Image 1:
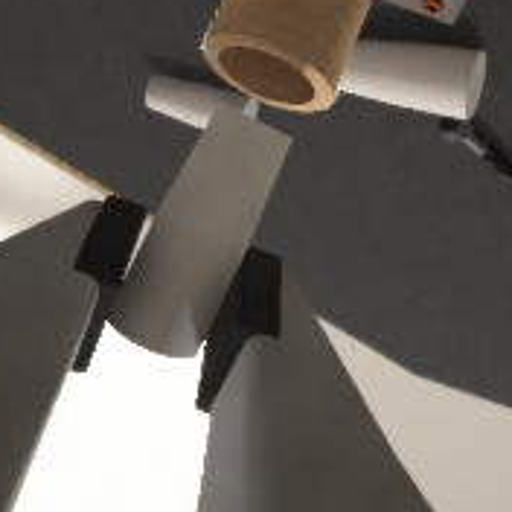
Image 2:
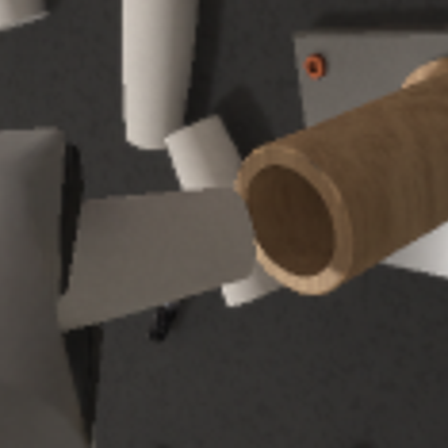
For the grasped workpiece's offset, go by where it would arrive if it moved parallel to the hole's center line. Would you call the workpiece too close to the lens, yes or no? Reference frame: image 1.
No

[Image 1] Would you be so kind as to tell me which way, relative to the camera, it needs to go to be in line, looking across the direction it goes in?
Toward the camera

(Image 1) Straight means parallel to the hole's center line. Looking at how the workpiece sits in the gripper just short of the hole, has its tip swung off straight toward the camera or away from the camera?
Its tip has swung 20° toward the camera.

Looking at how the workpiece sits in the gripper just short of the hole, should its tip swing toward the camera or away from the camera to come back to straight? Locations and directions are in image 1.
Its tip should swing 20° away from the camera.

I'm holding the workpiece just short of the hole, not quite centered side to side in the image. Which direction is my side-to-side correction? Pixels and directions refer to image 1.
Leftward.

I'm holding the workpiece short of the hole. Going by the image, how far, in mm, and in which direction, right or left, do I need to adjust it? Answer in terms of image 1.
1.1 mm, left

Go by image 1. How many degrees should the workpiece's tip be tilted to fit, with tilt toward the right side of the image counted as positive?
-3°

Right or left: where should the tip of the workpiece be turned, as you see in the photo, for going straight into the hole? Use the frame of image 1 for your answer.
left
